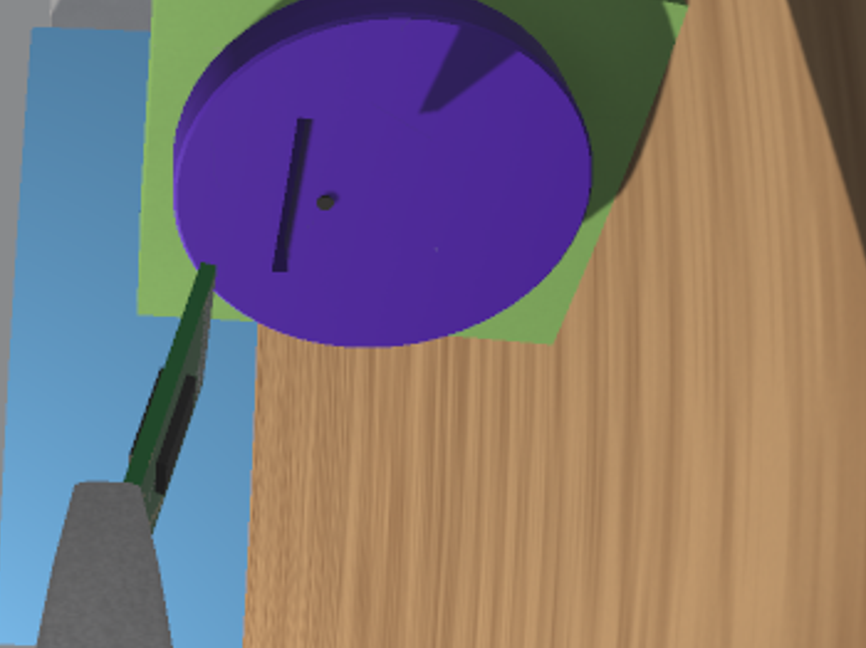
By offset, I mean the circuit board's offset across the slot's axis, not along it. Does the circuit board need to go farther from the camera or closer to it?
Closer to the camera, by 1 mm.
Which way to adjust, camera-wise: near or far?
Near.
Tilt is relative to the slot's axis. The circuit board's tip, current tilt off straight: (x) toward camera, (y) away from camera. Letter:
x
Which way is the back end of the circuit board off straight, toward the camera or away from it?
Away from the camera, by 10°.
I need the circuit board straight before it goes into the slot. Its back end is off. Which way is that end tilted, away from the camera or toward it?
Away from the camera.
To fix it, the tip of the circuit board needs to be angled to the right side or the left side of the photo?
It needs to be angled to the left side.
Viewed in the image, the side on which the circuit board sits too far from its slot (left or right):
Left
